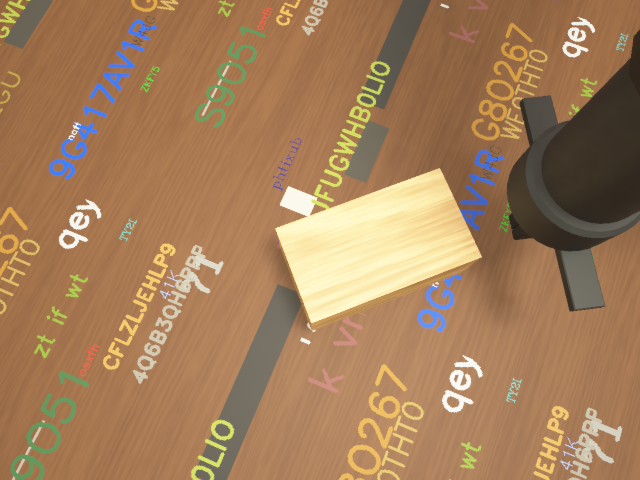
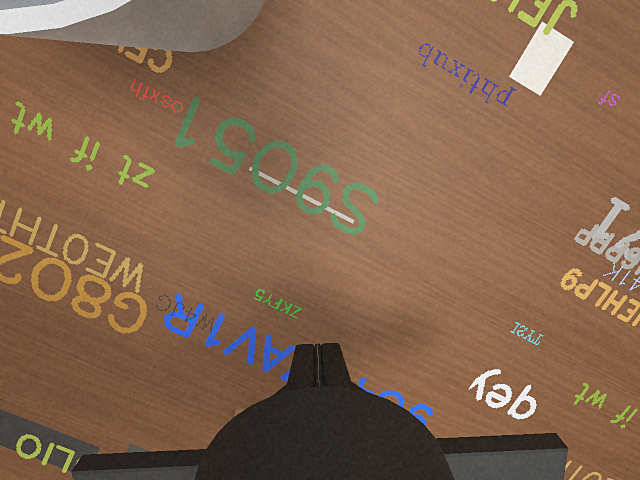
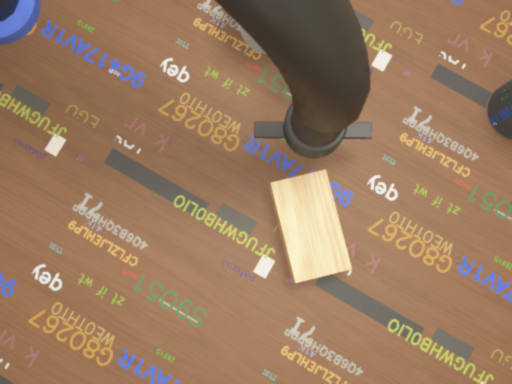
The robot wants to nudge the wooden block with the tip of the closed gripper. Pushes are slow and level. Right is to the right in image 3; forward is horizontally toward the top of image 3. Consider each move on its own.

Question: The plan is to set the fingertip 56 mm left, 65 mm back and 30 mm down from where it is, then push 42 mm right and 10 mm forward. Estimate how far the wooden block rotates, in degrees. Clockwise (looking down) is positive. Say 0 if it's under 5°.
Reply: 32

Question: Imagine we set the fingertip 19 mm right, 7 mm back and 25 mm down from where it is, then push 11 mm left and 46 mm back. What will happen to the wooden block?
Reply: It slides along with almost no turn.

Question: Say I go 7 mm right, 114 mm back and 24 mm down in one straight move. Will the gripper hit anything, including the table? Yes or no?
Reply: Yes
